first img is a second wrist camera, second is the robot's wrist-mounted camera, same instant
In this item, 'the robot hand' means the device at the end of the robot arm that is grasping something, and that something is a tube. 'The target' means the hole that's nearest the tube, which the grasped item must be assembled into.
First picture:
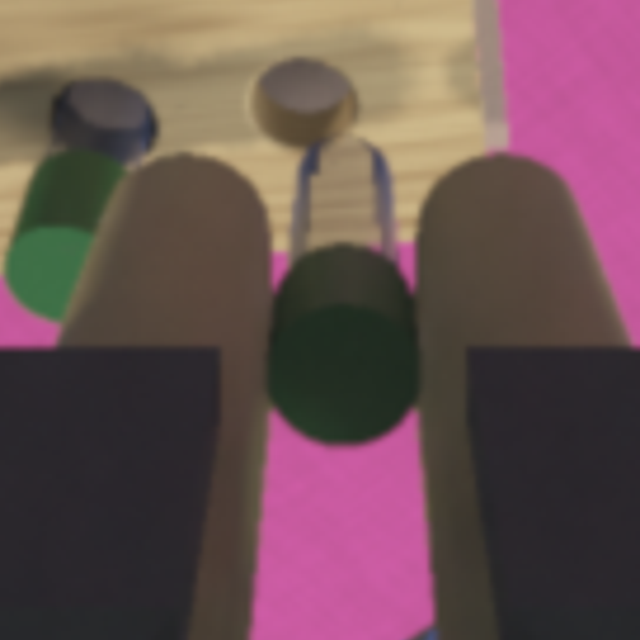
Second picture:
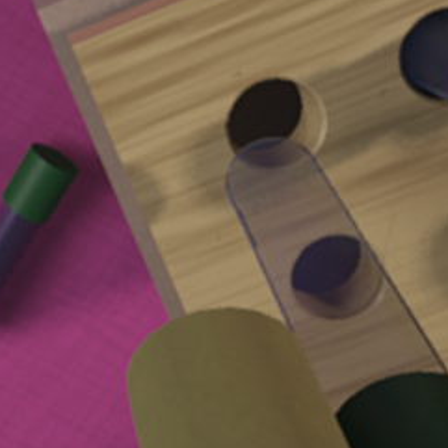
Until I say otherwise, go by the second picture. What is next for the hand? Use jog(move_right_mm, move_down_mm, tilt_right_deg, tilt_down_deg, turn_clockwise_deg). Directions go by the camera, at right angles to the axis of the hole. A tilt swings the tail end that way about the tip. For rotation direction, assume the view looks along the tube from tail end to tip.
jog(3.7, -1.4, -3, -16, 0)
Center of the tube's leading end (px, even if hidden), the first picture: (343, 178)
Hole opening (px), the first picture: (302, 106)
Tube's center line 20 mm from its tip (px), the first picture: (343, 266)
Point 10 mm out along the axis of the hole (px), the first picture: (295, 170)
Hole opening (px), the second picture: (276, 124)
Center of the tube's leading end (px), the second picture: (268, 172)
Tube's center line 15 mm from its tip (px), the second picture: (329, 285)
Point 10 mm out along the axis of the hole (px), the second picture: (308, 153)
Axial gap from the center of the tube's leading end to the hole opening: 1.1 cm
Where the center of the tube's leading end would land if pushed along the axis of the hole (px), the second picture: (236, 137)
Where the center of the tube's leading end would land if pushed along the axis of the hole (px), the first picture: (347, 104)
